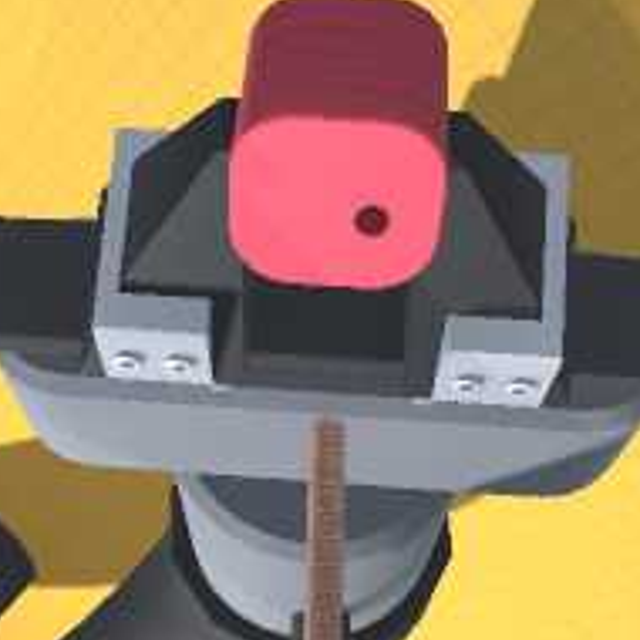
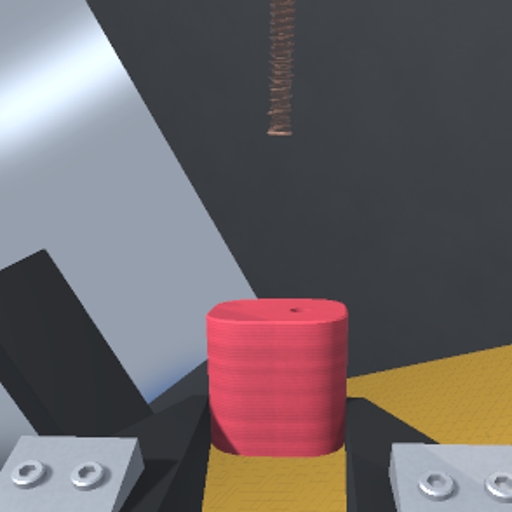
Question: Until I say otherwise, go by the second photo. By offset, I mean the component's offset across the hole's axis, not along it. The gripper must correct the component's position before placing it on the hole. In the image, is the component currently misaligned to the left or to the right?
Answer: To the left
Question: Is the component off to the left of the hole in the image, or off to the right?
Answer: It's off to the left.
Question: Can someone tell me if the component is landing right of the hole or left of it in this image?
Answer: It's landing left of it.
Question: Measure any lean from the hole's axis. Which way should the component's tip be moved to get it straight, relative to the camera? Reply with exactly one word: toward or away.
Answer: toward
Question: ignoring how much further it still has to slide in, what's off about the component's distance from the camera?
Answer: it's too close
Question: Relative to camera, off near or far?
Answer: Near
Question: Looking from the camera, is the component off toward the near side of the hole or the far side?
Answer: Near side
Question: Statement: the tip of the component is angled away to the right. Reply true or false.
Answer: false
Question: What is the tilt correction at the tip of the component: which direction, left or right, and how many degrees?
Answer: Right, 2°
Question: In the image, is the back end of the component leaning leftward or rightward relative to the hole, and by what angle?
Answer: Rightward, 2°
